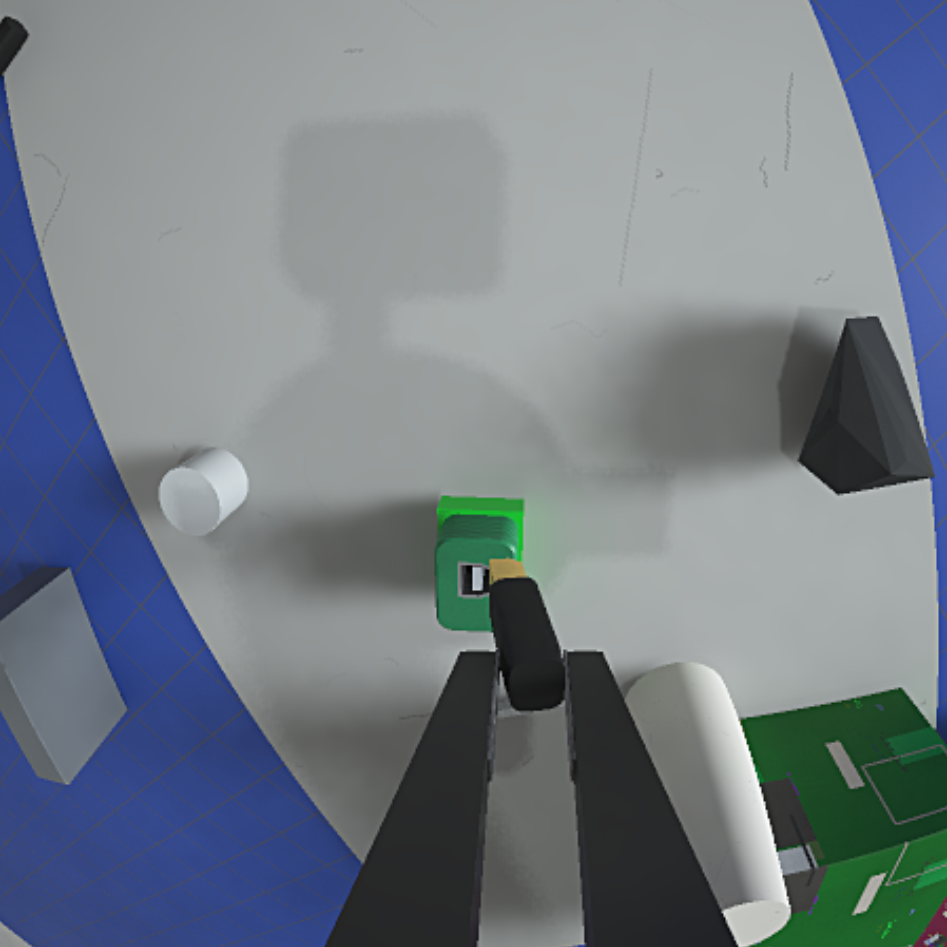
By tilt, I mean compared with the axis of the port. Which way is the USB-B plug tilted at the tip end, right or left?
Left

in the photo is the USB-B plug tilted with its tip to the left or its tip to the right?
left

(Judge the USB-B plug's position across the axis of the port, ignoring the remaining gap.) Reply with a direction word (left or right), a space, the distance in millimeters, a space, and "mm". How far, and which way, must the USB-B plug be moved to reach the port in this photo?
left 7 mm

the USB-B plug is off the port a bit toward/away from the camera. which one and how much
toward, 9 mm
